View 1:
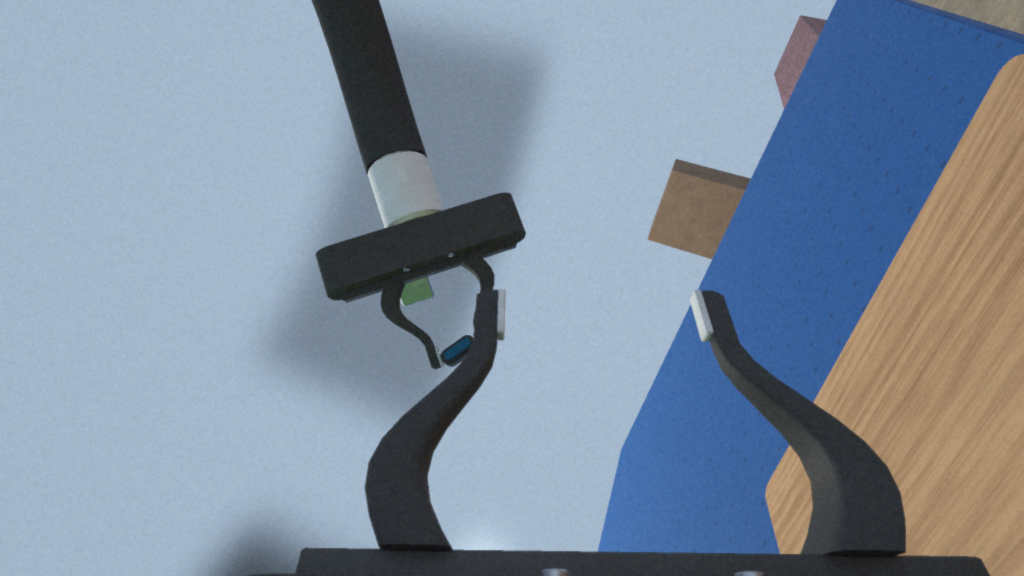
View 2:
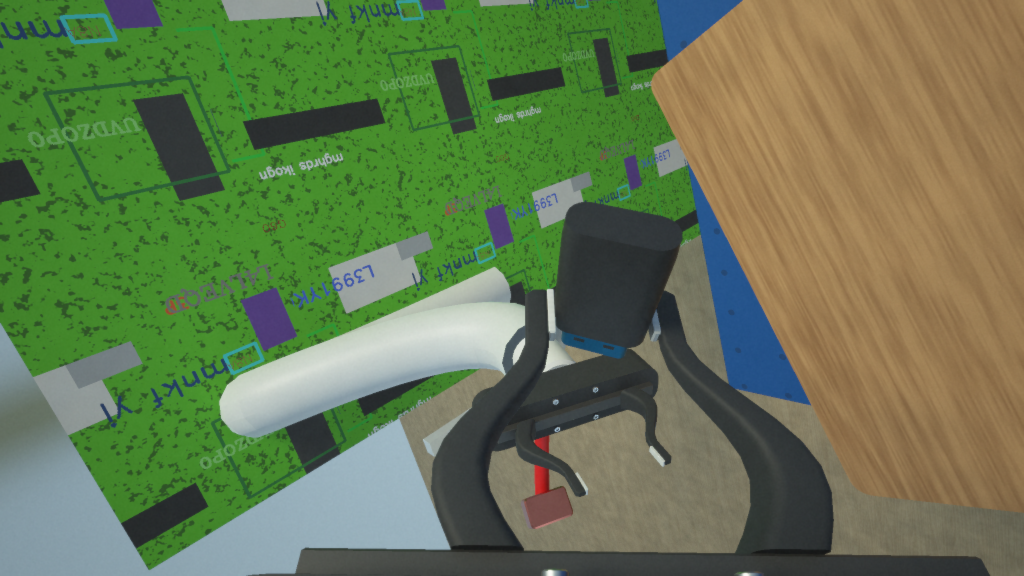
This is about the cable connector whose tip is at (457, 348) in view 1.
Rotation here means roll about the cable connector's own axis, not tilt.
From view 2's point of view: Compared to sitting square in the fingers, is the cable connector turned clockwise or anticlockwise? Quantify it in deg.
16.5° clockwise
